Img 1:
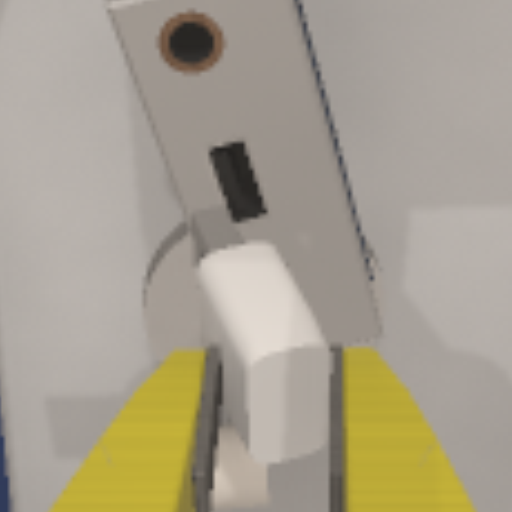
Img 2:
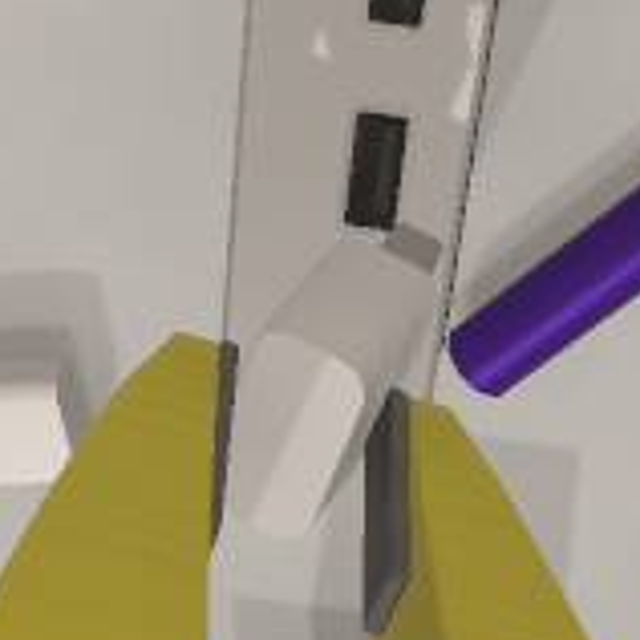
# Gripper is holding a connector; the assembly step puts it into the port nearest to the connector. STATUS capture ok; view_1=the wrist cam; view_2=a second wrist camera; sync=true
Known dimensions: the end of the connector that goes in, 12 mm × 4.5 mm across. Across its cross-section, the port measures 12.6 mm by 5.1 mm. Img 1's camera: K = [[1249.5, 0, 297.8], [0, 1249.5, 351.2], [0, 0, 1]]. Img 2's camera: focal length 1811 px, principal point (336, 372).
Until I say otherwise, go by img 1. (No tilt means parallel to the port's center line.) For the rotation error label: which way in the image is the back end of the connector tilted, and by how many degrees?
Right, 14°
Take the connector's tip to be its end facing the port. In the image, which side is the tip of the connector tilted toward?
Left
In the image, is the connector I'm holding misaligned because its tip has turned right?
No
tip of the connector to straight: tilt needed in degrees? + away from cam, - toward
+4°
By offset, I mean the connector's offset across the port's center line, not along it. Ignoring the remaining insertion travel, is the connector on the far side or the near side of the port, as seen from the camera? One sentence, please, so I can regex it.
It is on the near side.
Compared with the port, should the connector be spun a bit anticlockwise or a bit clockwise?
anticlockwise
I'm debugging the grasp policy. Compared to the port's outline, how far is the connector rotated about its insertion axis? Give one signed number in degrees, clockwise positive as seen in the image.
13°
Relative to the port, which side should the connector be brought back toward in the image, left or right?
Right
